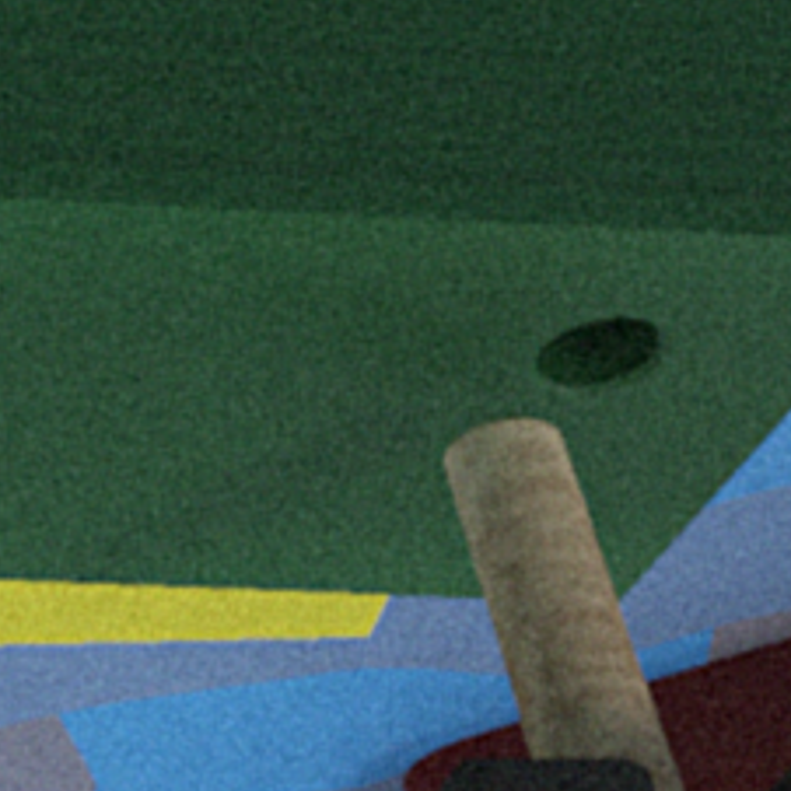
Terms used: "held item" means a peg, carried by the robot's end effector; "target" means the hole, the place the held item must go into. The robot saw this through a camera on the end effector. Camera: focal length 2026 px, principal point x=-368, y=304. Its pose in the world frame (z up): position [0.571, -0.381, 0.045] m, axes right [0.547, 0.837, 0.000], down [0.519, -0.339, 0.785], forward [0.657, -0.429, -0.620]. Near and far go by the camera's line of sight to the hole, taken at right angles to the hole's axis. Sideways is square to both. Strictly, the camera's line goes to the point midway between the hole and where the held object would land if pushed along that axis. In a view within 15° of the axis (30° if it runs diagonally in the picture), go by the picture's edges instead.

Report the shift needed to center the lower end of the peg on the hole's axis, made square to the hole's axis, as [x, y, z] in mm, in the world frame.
[0.7, 5.5, 0.0]

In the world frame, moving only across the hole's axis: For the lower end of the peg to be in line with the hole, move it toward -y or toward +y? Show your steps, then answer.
Move to the right ≈ 5.5 mm, along [0.07, 1.00, 0.00]
Move away from the viewer ≈ 0.3 mm, along [1.00, -0.07, 0.00]
y: 5.5 × 1.0 + 0.3 × -0.07 = 5.5 mm
Answer: +y

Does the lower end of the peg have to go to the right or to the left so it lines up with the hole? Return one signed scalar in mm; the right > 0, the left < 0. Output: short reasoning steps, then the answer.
Tip at x=497, y=437, hole at x=599, y=357
Gap along the axis ≈ 3.0 mm
Pushed straight in, it lands at x=481, y=386
Its miss has a component of 121.2 px to the left
Scale that way ≈ 21.97 px/mm
Offset = 121.2 / 21.97 = 5.5 mm
Answer: 5.5

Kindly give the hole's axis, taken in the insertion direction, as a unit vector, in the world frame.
[0.00, 0.00, -1.00]
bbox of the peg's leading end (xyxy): [458, 415, 537, 458]
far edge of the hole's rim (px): x=608, y=387
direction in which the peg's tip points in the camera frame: [0.00, -0.78, 0.62]
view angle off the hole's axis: 57 deg
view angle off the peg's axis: 59 deg
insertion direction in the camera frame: [0.00, -0.78, 0.62]
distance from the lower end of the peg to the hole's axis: 5.5 mm
